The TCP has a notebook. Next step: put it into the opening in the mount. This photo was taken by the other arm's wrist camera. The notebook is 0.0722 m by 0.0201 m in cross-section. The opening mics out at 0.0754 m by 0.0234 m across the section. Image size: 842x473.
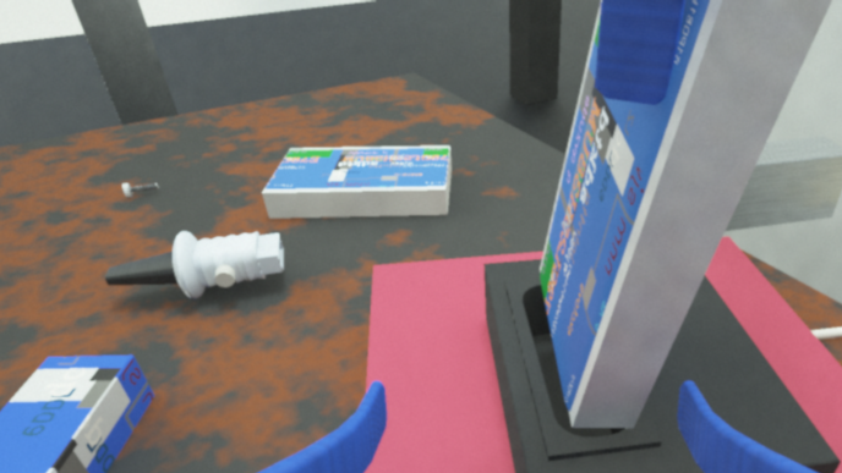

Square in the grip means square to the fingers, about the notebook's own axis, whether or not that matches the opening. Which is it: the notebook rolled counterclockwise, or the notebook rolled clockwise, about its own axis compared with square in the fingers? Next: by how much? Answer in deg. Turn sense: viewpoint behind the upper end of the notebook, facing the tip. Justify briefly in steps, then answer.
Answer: Across its tip, its midline runs from [553, 336] to [606, 338]
Square in the fingers, that would run from [555, 326] to [606, 347]
So it's rolled about 30° counterclockwise
So: 30 deg counterclockwise
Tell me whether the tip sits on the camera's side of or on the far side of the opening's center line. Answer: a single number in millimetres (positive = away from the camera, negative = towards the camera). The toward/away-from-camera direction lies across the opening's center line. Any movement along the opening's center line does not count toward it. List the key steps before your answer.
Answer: Tip at [580, 337], opening at [571, 348]
Gap along the axis ≈ 4.6 mm
Pushed straight in, it lands at [579, 347]
Its miss has a component of 1.5 px away from the camera
Scale that way ≈ 1.98 px/mm
Offset = 1.5 / 1.98 = 0.8 mm
So: 0.8
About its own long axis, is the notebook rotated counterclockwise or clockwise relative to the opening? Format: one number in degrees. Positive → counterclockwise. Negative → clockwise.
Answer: -3
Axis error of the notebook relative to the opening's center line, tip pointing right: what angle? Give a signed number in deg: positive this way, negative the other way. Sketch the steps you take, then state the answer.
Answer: Tip at [580, 337]
50 mm back along its center line: [621, 207]
If it were straight, that would be at [592, 198]
The difference has a component of 29.1 px right
At about 3.69 px/mm, that's 29.1 / 3.69 = 7.9 mm
Its upper end leans asin(7.9 / 50) = 9° that way, so its tip points left
So: -9
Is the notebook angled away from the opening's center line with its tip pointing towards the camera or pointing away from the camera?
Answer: Away
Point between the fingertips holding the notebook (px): [666, 59]
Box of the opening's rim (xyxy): [522, 283, 632, 436]
